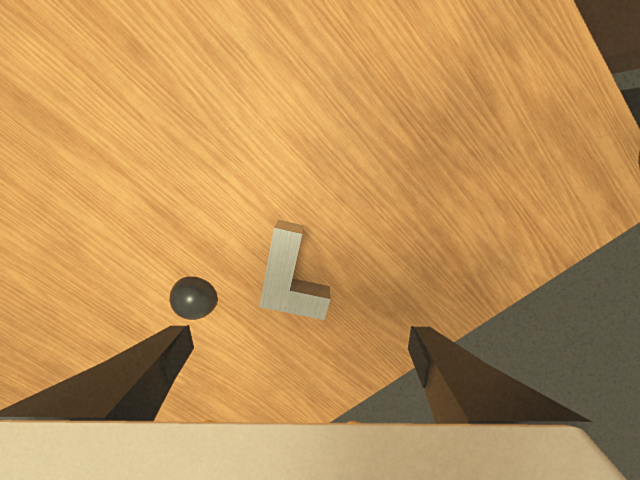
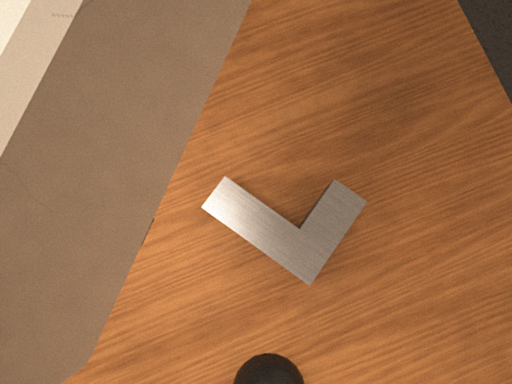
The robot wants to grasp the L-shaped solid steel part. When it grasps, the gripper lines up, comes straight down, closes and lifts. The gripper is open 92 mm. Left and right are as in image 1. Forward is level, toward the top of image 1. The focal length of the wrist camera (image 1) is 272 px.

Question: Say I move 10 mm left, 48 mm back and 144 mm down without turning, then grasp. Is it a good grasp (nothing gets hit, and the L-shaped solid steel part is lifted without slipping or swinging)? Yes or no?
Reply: Yes

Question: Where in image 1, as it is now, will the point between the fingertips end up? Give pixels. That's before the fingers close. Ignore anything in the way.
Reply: (302, 273)
